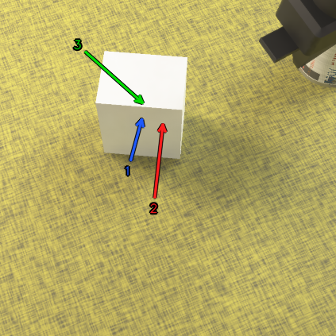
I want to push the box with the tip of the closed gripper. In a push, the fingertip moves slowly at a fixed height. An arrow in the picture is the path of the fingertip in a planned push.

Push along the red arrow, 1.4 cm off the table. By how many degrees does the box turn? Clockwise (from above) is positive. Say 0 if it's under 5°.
-38
